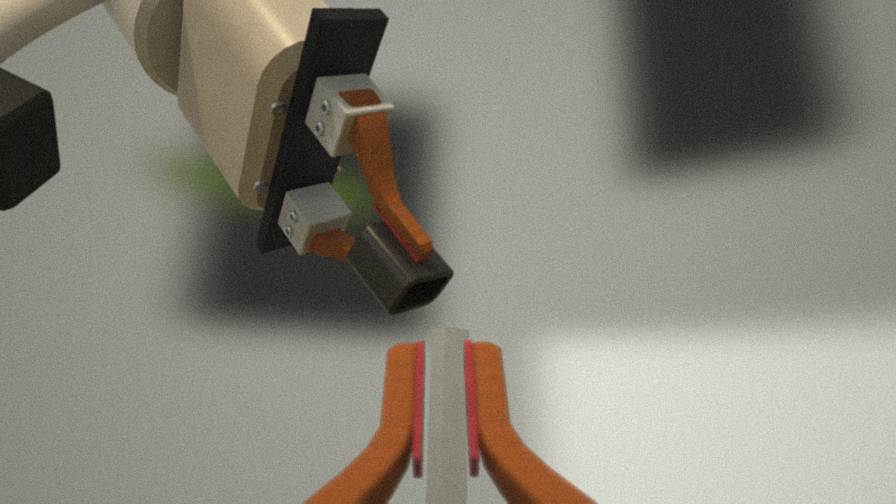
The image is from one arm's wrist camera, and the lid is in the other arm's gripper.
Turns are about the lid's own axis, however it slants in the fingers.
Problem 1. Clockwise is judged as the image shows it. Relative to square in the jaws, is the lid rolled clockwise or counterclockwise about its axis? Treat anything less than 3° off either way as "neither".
Clockwise
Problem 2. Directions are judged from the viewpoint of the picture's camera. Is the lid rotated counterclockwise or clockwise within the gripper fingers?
Clockwise
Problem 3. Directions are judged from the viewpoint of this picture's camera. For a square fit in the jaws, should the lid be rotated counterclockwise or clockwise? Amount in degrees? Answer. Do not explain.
14° counterclockwise
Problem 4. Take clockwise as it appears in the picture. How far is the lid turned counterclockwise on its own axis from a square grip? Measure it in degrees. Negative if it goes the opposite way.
-14
